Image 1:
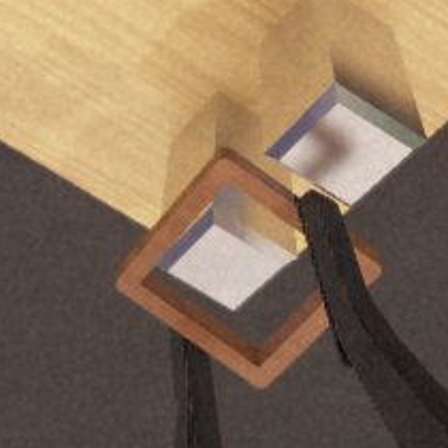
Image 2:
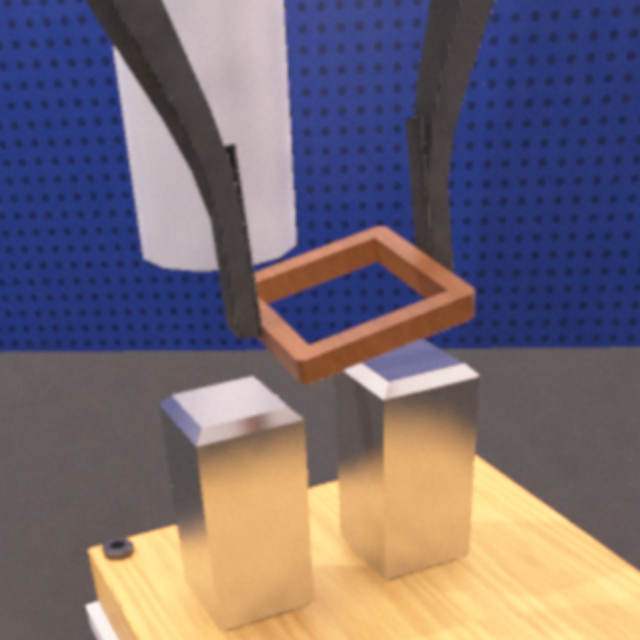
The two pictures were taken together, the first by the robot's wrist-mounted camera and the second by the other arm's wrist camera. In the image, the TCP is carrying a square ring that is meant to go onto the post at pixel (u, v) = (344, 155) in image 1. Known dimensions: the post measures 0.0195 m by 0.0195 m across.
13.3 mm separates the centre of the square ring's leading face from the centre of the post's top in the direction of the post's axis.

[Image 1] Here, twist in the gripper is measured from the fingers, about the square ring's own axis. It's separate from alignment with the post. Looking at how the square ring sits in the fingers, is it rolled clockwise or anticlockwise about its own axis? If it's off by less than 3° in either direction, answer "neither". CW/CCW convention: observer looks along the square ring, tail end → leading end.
neither
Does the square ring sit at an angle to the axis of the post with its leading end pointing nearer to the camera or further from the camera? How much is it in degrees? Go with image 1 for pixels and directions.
further, 11.3°
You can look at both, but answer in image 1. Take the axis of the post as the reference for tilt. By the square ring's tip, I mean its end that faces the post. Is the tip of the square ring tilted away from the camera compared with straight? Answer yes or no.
yes
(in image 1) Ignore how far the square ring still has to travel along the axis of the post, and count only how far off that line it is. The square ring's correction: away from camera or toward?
Toward the camera.
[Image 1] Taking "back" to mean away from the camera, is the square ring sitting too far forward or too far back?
too far back
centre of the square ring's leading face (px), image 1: (243, 261)
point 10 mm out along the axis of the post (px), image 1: (351, 195)
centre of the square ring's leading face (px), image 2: (347, 312)
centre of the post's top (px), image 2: (228, 401)
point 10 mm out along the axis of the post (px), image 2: (223, 345)
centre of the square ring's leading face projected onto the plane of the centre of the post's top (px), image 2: (349, 388)
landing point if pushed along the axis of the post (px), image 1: (243, 206)
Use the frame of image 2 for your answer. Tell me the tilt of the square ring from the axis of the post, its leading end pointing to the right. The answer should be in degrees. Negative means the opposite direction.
6.3
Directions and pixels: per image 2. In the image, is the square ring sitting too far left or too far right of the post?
Right
